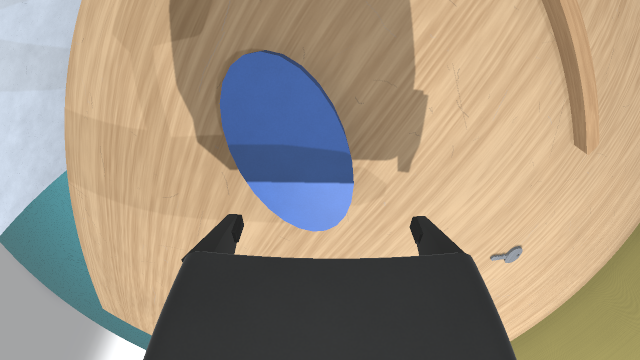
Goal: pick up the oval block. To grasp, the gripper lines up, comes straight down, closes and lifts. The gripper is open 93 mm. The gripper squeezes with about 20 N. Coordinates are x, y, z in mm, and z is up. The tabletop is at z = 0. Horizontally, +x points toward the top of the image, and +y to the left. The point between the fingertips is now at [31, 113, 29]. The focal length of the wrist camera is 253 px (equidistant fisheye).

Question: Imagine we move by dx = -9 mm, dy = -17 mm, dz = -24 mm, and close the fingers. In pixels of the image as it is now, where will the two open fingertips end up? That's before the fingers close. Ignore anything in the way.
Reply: [280, 205] and [421, 206]

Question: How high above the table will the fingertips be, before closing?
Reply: 5 mm

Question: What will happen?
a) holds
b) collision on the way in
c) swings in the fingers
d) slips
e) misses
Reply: b
